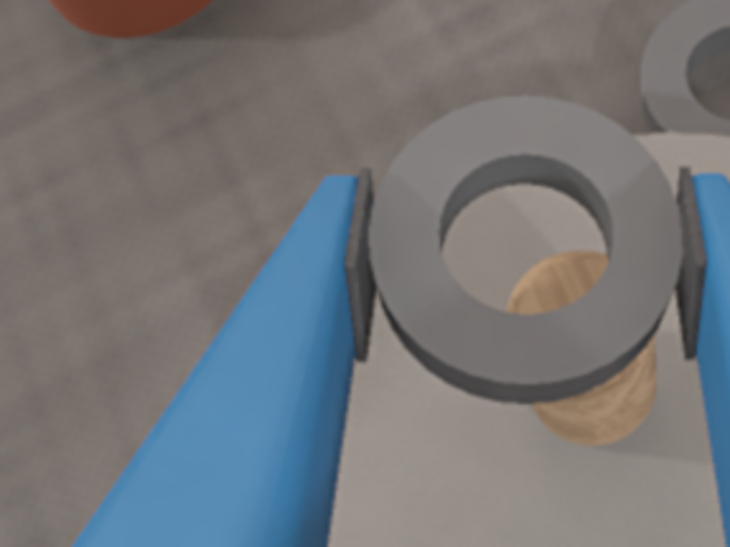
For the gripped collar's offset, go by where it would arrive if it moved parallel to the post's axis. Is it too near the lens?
No

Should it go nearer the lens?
Yes

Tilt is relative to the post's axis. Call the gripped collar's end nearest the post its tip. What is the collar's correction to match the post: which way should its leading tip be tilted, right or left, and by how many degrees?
Right, 7 degrees

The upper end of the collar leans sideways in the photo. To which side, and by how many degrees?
Right, 7°

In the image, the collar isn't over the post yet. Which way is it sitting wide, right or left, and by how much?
Left, 4.6 mm
